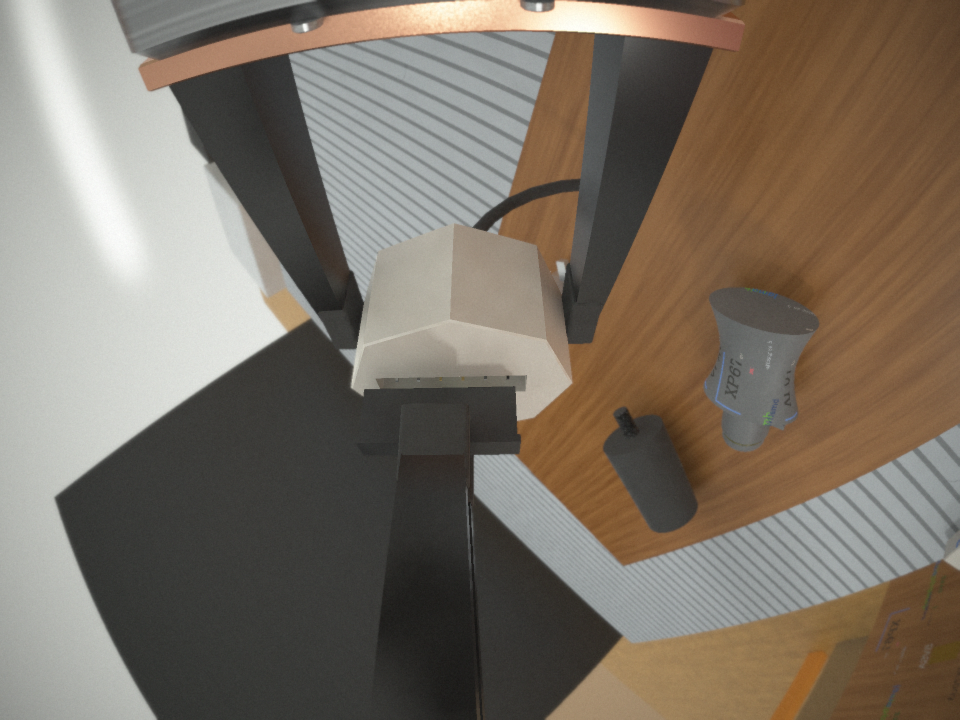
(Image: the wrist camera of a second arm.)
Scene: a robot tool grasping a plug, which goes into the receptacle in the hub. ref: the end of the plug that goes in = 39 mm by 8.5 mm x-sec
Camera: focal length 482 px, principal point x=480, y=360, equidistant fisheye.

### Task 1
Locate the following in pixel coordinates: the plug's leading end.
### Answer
x=440, y=394
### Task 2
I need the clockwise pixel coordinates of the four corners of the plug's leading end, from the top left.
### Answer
x=364, y=388, x=515, y=385, x=514, y=400, x=371, y=402
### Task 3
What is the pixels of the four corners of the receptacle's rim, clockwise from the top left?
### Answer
x=375, y=378, x=527, y=375, x=525, y=391, x=382, y=394
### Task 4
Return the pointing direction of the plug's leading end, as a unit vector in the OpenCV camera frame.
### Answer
[0.00, -0.86, 0.52]
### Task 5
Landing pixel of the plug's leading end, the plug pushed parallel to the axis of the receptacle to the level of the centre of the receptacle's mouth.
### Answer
x=440, y=384
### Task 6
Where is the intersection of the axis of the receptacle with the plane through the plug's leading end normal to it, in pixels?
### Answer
x=451, y=396
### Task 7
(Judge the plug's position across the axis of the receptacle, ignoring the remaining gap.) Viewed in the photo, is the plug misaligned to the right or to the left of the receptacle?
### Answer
Left
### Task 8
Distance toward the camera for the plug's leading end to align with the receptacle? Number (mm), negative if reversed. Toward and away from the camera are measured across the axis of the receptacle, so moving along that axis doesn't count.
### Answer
0
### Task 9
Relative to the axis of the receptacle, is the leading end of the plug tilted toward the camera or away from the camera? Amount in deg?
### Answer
0°
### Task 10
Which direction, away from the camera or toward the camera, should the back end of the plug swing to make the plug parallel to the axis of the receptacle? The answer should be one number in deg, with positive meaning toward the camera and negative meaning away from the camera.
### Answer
0
